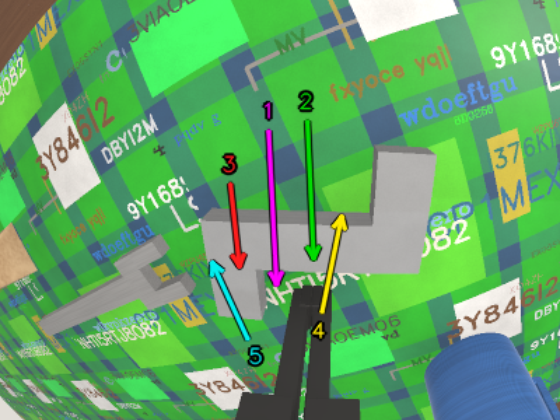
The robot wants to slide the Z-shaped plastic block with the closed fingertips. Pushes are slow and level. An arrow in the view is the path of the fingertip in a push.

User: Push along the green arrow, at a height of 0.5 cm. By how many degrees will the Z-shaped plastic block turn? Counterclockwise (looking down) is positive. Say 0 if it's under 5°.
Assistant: 0

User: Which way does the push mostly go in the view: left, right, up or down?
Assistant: down

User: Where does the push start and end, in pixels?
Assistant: From (307, 121) to (313, 258)
